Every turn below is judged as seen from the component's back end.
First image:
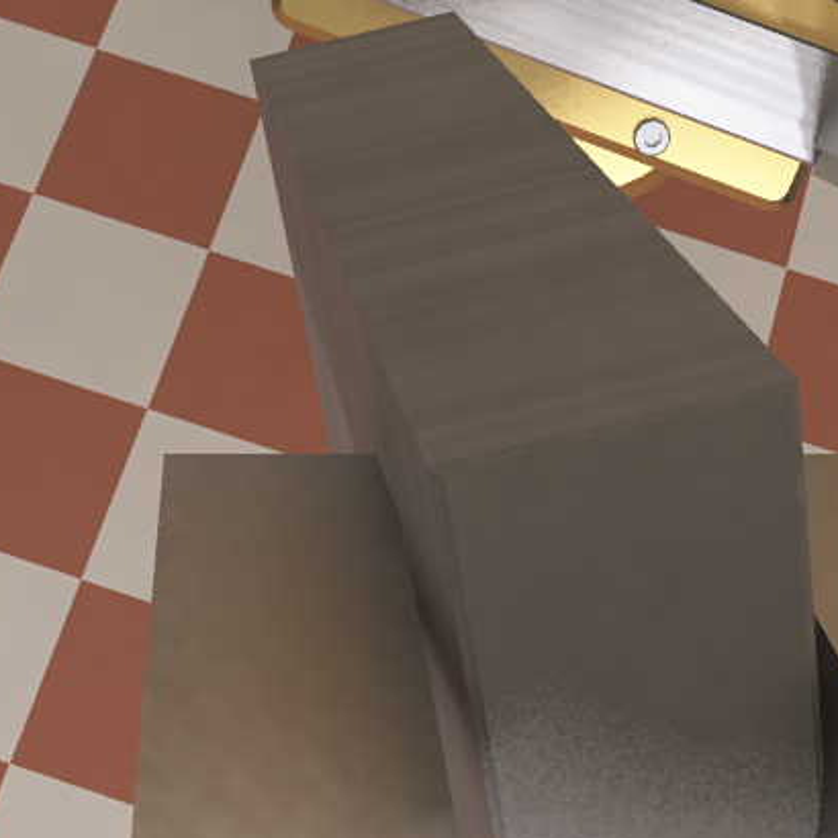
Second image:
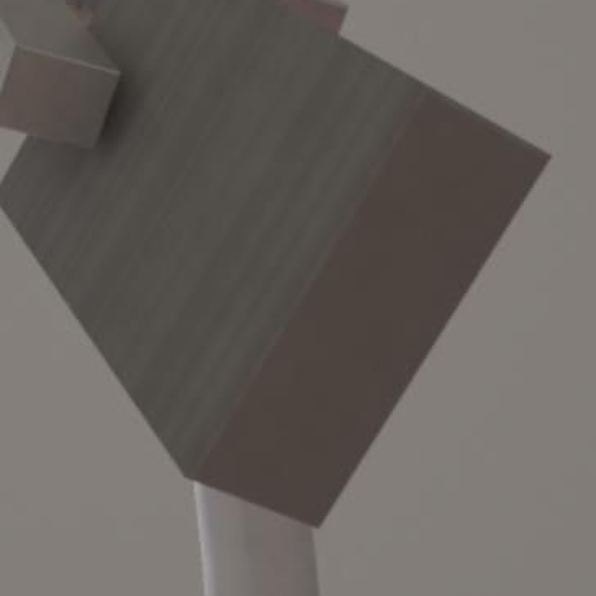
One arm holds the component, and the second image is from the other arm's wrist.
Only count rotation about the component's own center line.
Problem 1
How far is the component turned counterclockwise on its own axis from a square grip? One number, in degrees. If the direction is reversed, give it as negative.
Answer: 12
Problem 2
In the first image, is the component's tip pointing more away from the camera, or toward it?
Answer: away
